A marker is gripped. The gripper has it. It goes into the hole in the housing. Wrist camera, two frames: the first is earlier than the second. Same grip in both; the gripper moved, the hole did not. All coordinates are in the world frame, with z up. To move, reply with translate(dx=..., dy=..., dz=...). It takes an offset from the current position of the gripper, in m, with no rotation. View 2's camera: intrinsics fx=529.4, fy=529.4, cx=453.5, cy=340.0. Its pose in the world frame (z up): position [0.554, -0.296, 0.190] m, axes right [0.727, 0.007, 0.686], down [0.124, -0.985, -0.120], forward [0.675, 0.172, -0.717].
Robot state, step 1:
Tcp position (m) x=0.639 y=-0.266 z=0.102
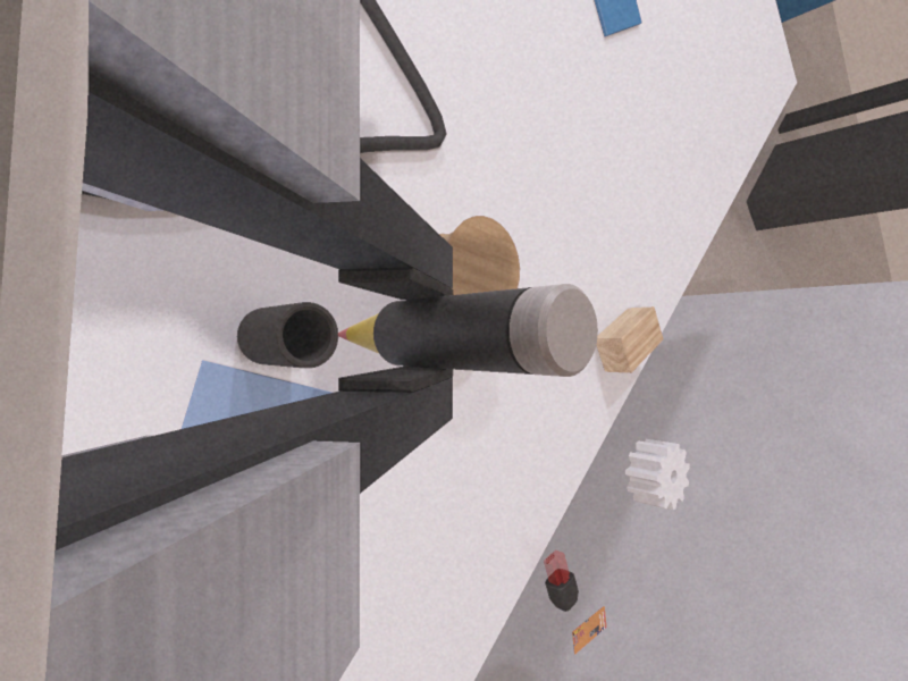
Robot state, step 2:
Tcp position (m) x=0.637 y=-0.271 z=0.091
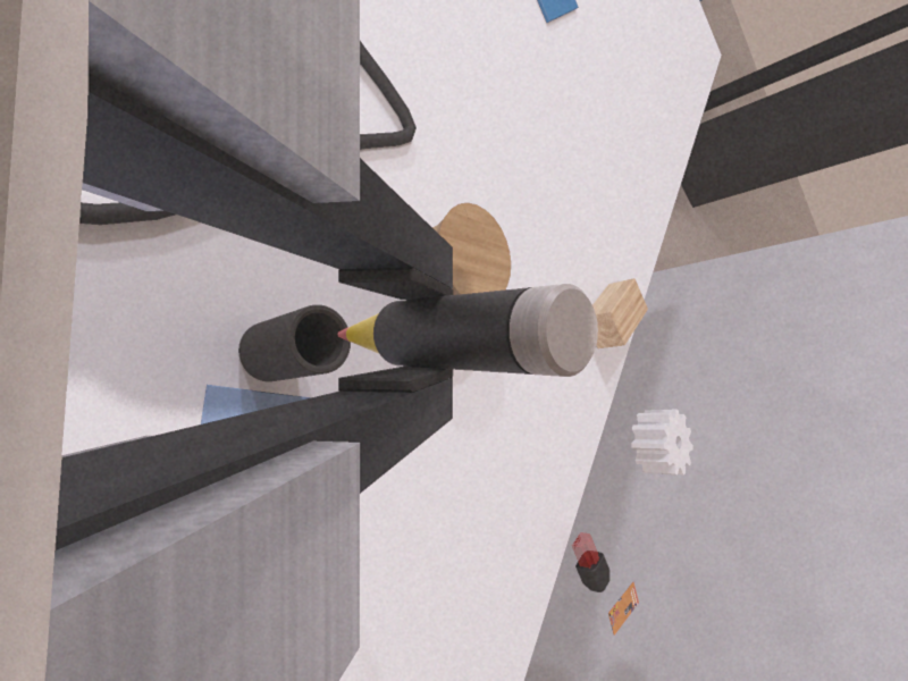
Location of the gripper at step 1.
x=0.639 y=-0.266 z=0.102
